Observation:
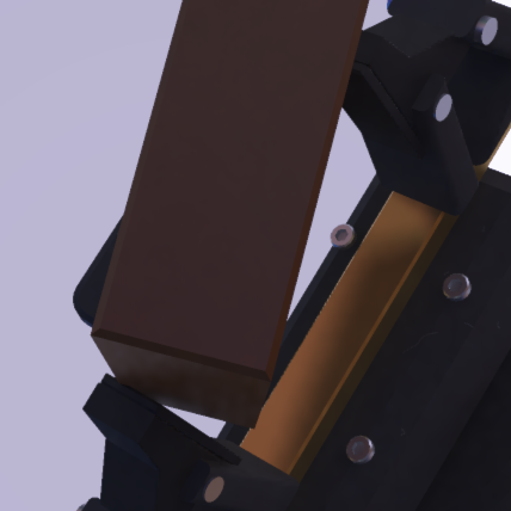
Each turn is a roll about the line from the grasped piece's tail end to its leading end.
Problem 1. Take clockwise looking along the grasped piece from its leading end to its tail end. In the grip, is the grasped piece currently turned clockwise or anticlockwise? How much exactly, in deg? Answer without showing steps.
Anticlockwise, 16°

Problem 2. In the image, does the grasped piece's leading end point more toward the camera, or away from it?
Toward

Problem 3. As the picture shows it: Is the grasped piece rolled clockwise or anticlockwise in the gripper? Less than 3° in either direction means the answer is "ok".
Anticlockwise
